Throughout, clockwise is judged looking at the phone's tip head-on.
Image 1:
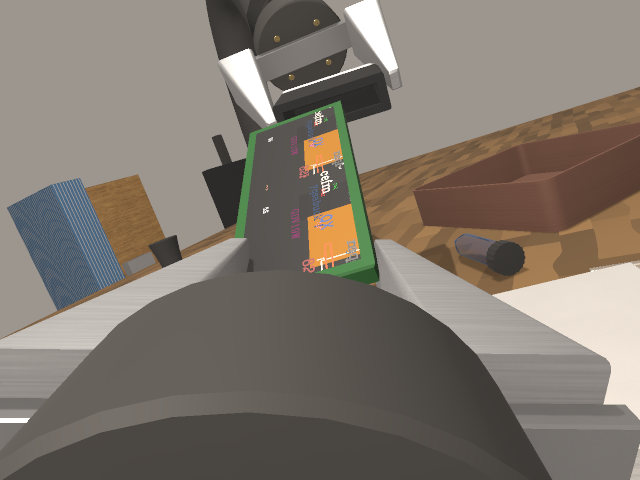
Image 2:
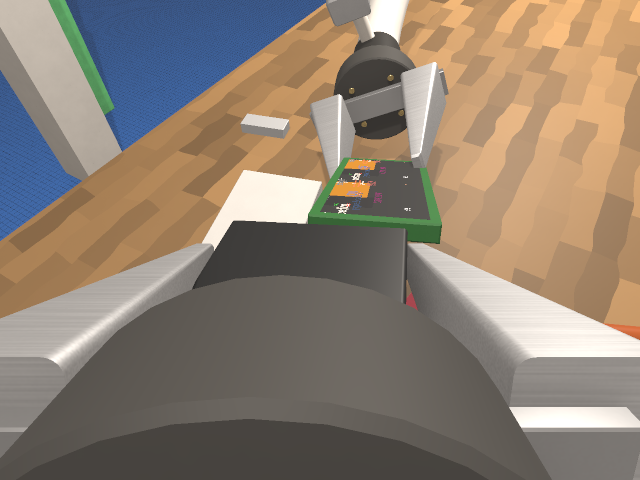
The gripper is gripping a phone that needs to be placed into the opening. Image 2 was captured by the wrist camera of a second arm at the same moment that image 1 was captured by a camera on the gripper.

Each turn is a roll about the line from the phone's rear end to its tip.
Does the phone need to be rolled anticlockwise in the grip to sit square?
Yes
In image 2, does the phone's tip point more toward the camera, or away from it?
Toward
